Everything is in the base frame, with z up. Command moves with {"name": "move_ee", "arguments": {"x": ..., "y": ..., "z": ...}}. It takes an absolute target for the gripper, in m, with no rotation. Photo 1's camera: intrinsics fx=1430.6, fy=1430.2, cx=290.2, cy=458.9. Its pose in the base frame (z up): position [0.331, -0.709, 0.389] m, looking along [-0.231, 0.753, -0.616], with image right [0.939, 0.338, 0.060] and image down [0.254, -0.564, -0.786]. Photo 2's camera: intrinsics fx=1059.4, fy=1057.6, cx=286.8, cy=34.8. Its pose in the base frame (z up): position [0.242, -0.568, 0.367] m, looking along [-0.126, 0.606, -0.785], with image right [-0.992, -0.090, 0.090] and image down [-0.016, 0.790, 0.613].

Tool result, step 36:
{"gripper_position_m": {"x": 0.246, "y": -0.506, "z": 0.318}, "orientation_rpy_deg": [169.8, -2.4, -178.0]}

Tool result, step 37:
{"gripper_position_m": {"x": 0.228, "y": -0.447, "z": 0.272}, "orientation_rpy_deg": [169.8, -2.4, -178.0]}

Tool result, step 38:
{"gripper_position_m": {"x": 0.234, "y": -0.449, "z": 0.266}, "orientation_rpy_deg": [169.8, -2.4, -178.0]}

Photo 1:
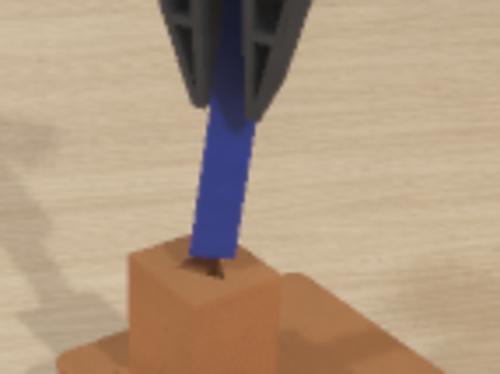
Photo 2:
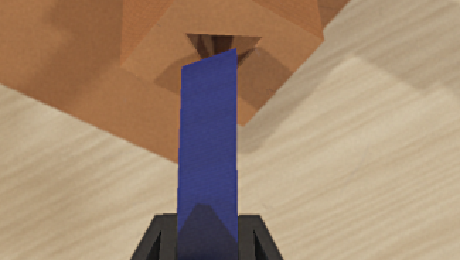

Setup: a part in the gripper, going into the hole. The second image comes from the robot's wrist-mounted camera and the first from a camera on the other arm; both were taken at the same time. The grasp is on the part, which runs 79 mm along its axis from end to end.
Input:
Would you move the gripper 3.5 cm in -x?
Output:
{"name": "move_ee", "arguments": {"x": 0.199, "y": -0.449, "z": 0.266}}
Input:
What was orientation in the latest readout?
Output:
[169.8, -2.4, -178.0]
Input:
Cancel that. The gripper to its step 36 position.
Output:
{"name": "move_ee", "arguments": {"x": 0.246, "y": -0.506, "z": 0.318}}
